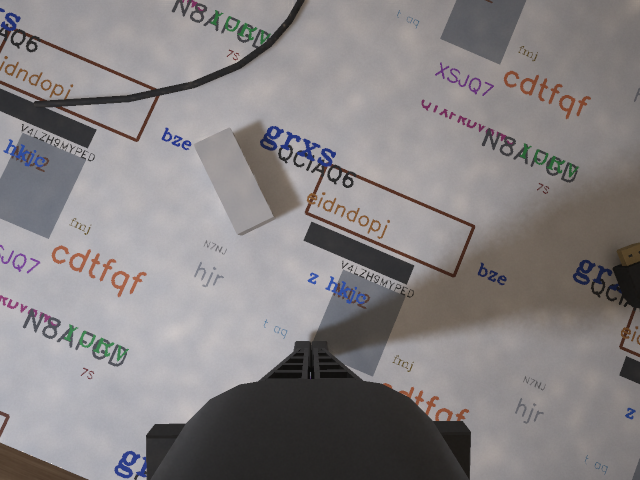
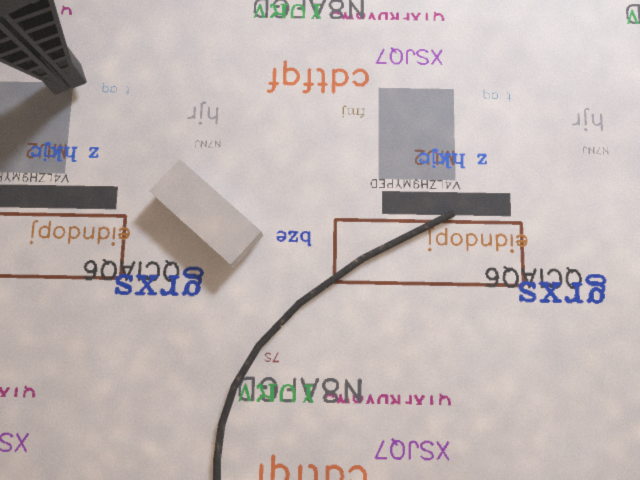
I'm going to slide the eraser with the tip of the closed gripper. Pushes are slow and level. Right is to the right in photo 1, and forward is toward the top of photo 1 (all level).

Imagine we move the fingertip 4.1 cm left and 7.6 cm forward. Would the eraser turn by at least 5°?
Yes.
